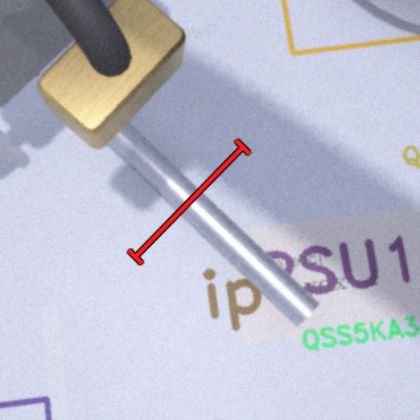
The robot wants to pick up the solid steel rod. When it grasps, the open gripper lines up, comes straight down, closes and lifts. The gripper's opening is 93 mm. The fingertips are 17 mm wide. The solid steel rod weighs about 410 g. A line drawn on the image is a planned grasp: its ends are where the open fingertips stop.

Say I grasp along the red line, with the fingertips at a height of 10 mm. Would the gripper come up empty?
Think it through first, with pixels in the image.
Open fingertips: [135, 257] and [242, 147]
Way in: clear.
The fingers overlap it by 9 mm from their tips.
Width at the pads: 18 mm
Once gripped, the pads press on it about 5° from head-on.
Weight: about 410 g
Center of mass: [189, 201], 1 mm horizontally from the middle of where it's gripped
The pads can hold that.
Answer: No.
